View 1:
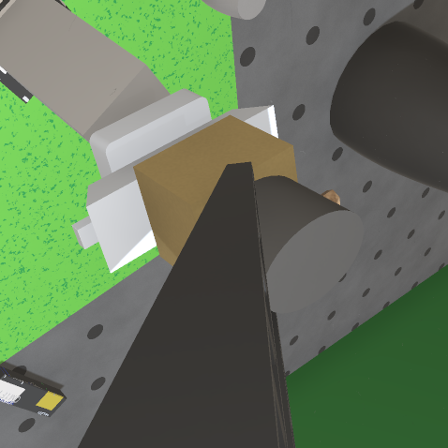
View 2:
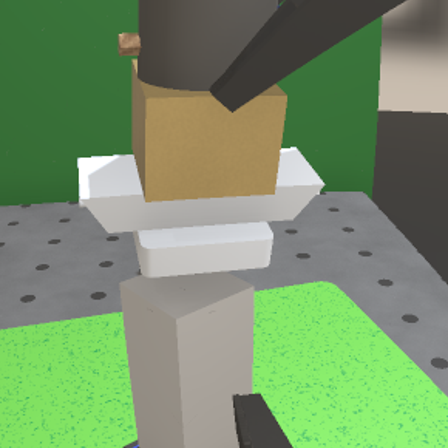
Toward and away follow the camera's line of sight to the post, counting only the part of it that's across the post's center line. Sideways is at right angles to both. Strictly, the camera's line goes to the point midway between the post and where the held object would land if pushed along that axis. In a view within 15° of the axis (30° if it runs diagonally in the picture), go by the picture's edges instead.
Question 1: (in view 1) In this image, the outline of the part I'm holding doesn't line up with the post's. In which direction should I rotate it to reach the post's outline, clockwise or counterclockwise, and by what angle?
Counterclockwise, 27°.
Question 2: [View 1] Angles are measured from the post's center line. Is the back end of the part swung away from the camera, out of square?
No
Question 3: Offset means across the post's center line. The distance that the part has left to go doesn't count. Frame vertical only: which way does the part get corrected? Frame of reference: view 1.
Toward the top
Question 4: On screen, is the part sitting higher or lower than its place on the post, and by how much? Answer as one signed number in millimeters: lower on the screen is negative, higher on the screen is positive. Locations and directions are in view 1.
-5.3 mm
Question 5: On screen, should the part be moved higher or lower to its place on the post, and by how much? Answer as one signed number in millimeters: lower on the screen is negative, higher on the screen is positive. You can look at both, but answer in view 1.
+5.3 mm
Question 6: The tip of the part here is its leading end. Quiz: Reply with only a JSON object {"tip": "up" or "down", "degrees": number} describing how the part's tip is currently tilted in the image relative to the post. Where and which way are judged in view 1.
{"tip": "down", "degrees": 5}
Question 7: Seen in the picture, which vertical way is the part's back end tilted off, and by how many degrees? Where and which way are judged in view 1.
Up, 5°
